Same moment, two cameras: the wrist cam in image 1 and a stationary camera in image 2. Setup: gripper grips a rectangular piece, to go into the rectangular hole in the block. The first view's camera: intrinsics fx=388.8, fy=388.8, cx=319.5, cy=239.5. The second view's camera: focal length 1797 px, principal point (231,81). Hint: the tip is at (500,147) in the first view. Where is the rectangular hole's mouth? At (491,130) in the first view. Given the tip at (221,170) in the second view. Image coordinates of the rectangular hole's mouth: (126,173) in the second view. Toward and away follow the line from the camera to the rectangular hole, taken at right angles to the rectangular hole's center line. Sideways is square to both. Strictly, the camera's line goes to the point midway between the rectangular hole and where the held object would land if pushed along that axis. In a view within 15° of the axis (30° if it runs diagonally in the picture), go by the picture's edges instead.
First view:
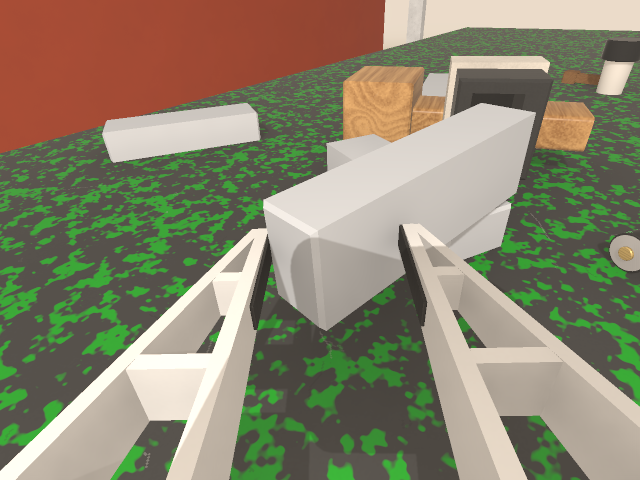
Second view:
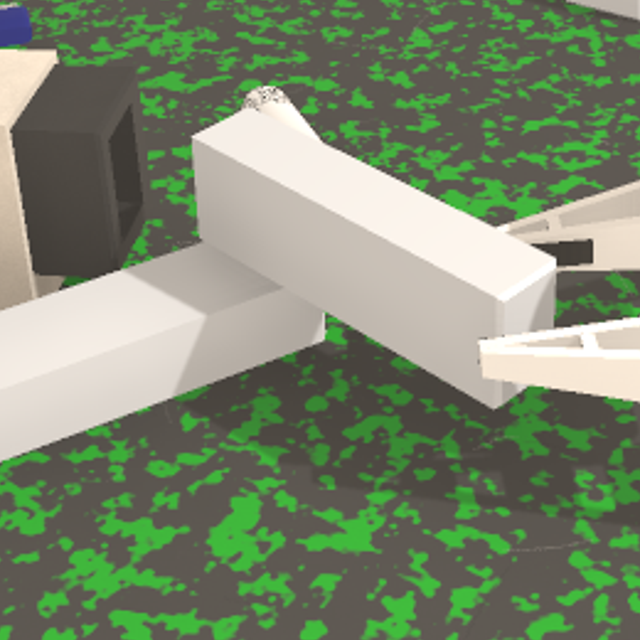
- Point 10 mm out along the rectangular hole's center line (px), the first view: (493,138)
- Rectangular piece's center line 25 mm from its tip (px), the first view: (462,169)
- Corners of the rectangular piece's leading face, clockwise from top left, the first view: (485,106), (533,114), (515,187), (474,174)
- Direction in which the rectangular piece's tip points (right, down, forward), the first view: [0.75, -0.42, 0.51]
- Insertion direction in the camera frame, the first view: [0.25, -0.54, 0.81]
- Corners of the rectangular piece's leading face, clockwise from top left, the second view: (192,137), (243,110), (248,202), (199,230)
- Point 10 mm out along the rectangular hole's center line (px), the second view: (165,174)
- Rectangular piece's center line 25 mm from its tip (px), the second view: (291,208)
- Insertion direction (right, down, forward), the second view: [-0.97, -0.03, 0.24]
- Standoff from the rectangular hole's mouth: 24 mm
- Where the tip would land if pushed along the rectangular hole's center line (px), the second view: (126,166)
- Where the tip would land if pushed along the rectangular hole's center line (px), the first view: (493,127)
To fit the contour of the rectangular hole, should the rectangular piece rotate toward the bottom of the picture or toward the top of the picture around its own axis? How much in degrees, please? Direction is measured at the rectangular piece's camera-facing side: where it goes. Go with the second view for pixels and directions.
Up, 1 deg
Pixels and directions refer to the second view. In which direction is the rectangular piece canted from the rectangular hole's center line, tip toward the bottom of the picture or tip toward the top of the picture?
Up
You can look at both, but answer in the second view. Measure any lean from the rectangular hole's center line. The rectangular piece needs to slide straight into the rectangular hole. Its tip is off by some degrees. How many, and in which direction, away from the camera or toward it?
29 degrees, away from the camera.
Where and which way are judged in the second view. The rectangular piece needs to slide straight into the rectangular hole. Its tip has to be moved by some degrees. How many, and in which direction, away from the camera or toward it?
29 degrees, toward the camera.
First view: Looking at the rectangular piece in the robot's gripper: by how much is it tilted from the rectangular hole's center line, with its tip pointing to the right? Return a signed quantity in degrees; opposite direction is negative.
+31
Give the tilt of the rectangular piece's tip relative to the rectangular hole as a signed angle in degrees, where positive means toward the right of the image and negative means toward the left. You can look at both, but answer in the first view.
+31°
